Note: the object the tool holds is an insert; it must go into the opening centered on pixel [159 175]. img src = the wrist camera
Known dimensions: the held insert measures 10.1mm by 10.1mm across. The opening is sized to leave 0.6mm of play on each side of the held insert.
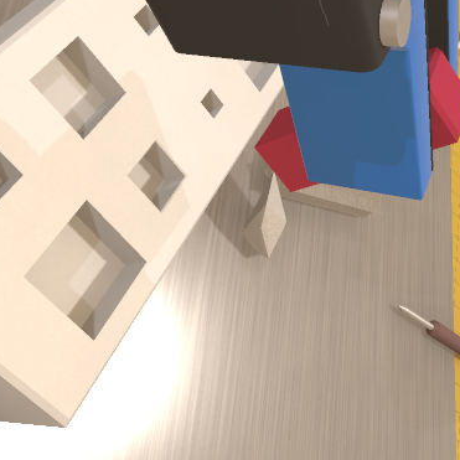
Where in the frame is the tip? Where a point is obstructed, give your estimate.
(281,151)

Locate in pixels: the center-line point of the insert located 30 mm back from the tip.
(433,98)

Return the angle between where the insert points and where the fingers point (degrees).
61°

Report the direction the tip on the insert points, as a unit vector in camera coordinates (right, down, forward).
[-0.76, 0.29, 0.58]

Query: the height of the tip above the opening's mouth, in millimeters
47 mm

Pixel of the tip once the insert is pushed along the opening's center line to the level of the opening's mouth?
(113,192)

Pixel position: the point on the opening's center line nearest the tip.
(322,134)

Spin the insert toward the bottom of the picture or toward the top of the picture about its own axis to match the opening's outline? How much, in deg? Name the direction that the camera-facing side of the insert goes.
down, 2°

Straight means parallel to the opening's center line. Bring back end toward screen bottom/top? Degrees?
Toward screen bottom, 4°

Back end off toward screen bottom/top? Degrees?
Toward screen top, 4°

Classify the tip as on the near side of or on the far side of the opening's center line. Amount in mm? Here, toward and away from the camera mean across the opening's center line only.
near side, 13 mm

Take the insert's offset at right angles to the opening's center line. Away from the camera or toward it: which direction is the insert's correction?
Away from the camera.

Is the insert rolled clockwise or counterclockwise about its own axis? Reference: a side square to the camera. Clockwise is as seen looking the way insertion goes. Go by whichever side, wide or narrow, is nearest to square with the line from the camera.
counterclockwise

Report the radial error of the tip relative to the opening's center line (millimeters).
13 mm
